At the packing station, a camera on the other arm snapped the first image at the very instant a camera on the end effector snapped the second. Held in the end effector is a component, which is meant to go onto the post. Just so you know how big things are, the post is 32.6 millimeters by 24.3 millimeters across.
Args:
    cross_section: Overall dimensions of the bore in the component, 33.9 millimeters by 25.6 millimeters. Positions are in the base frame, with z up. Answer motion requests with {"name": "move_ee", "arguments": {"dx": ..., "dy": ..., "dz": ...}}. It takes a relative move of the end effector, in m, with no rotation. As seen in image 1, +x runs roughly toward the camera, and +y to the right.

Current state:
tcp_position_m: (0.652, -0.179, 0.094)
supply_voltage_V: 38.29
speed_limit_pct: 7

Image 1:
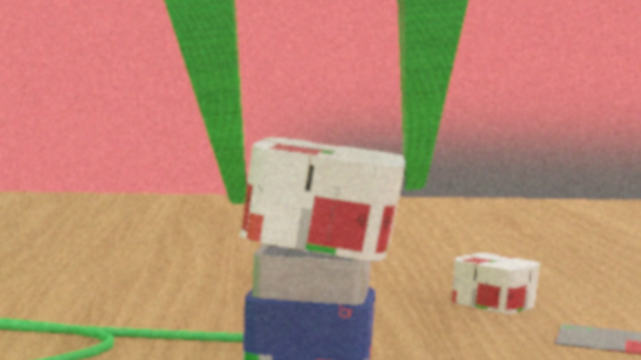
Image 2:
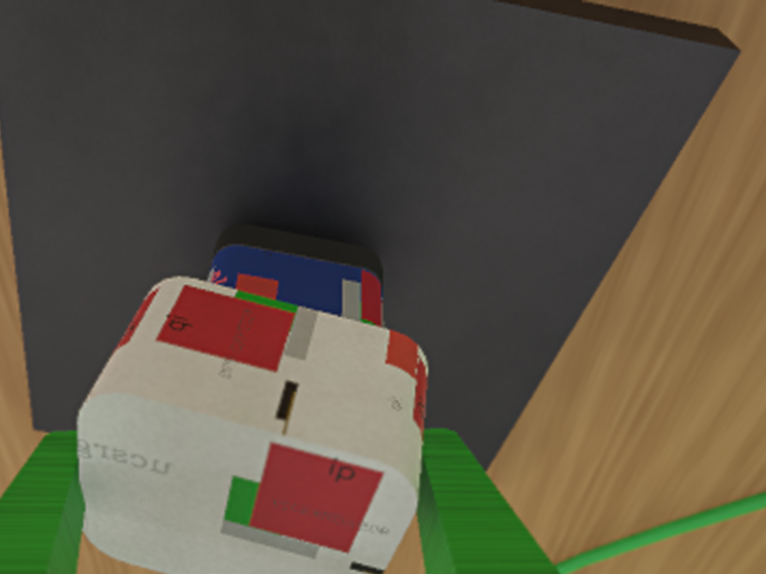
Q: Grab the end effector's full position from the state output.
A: (0.652, -0.179, 0.094)
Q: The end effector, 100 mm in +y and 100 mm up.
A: {"name": "move_ee", "arguments": {"dx": 0.000, "dy": 0.100, "dz": 0.100}}
